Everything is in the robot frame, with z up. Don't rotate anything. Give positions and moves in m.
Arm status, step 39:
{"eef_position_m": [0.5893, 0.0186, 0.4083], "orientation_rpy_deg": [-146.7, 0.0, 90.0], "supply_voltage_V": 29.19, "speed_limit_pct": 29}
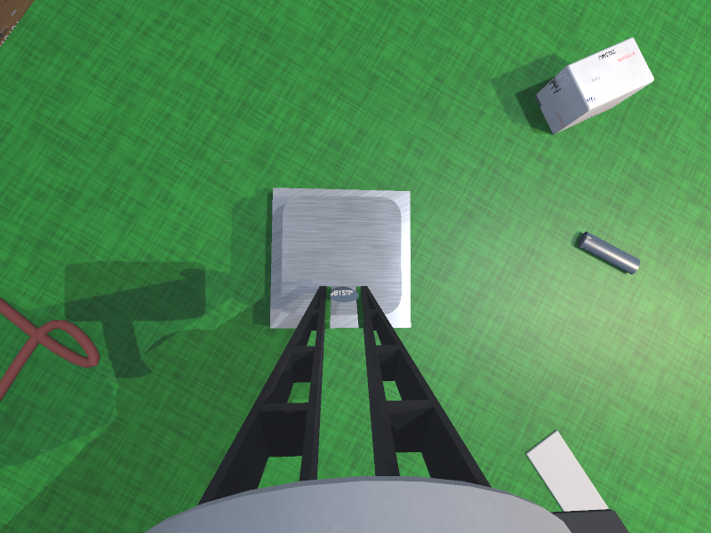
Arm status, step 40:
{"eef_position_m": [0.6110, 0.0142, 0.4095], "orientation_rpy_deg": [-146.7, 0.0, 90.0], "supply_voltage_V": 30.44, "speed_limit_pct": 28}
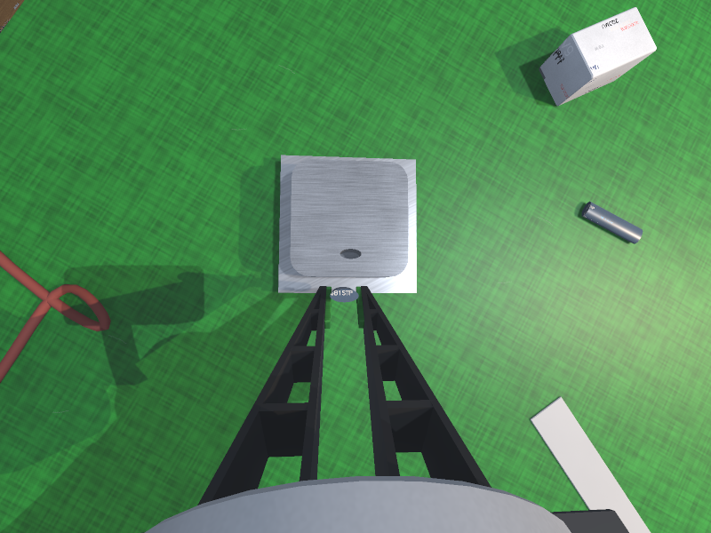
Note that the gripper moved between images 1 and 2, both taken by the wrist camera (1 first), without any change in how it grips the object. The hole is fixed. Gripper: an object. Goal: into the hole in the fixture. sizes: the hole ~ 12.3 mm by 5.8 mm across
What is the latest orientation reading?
[-146.7, 0.0, 90.0]
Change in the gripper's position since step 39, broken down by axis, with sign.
[0.0217, -0.0044, 0.0012]
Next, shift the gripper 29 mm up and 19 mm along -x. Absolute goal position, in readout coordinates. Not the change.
[0.5920, 0.0142, 0.4385]
